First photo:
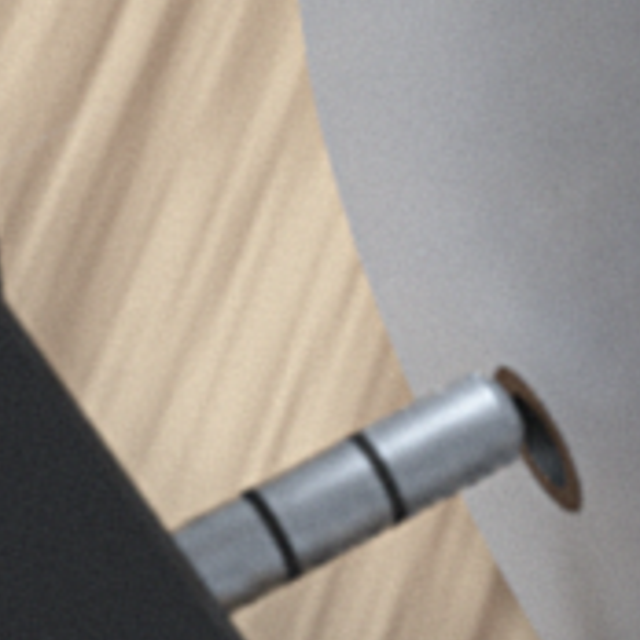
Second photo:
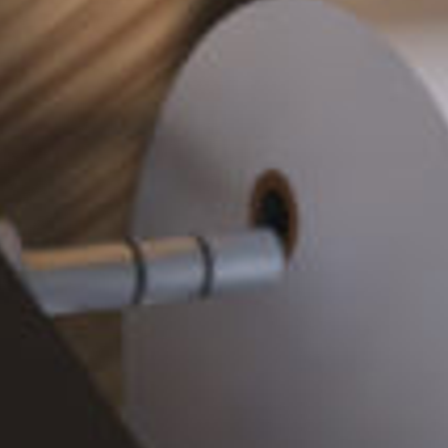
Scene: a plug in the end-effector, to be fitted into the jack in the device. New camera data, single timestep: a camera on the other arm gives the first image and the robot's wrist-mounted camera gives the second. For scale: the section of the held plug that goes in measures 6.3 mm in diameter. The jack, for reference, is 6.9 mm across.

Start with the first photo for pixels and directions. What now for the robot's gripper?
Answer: Move the plug 2.6 mm toward the bottom of the picture and 4.6 mm to the far side. Then guide it straight in.
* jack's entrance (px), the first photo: (538, 440)
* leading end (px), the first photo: (504, 411)
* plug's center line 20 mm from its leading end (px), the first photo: (225, 559)
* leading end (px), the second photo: (273, 257)
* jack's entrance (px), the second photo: (272, 219)
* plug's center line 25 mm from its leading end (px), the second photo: (53, 281)
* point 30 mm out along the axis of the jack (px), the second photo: (15, 244)
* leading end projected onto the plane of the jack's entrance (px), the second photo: (292, 254)
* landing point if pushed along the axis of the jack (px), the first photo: (537, 393)
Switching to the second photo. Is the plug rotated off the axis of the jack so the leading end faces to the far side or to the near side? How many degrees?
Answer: 0.0°
